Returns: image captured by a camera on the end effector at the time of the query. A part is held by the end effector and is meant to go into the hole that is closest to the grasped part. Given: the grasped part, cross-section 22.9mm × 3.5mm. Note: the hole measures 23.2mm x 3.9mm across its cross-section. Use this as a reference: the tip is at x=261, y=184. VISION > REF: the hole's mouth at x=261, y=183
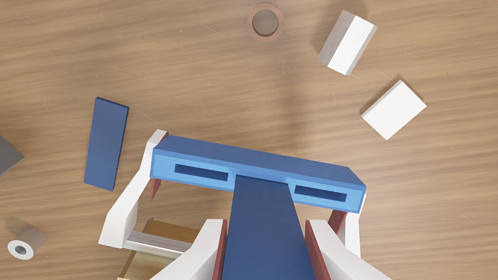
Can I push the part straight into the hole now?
Yes. It's lined up and straight, so guide it straight in.

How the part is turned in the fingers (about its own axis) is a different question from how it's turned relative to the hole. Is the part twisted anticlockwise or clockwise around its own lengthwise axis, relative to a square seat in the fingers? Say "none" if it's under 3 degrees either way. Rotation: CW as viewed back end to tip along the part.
Clockwise

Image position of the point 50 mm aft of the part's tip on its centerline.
x=266, y=244

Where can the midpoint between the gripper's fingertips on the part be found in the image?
x=265, y=244

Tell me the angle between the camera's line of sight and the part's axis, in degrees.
20 degrees
